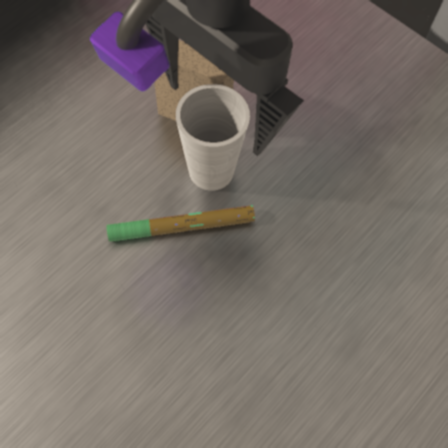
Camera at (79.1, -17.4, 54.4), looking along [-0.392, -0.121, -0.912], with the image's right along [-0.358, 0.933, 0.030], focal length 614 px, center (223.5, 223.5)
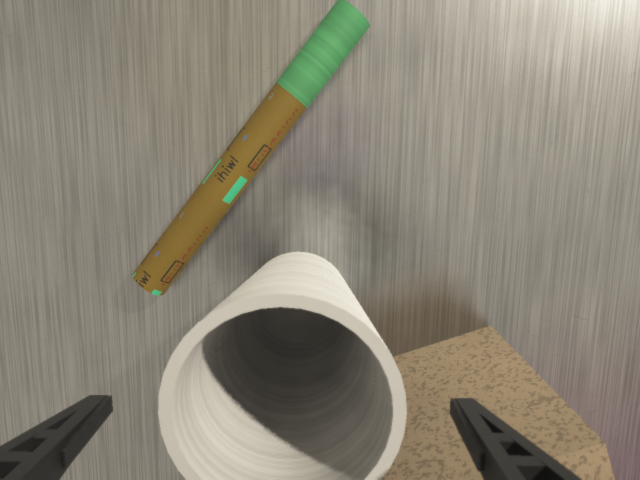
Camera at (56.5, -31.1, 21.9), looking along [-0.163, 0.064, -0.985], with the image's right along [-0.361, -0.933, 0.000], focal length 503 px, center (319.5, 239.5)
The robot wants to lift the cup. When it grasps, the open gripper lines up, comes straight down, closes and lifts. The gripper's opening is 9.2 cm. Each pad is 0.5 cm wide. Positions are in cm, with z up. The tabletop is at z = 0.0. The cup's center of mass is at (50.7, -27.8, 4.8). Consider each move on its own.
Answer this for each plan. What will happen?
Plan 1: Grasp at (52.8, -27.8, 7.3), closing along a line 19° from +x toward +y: A finger hits the cup on the way in.
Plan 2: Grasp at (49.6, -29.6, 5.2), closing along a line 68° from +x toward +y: A finger hits the cup on the way in.
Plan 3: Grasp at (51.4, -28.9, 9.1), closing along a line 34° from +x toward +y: It's held firmly, and lifts cleanly.
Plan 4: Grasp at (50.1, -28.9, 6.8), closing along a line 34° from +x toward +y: A finger hits the box on the way in.
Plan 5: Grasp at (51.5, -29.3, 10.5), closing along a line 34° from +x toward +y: The fingers miss it, and close on air.
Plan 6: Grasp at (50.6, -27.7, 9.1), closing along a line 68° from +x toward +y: It's held firmly, and lifts cleanly.
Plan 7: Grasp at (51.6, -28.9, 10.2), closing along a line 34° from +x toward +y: The fingers miss it, and close on air.
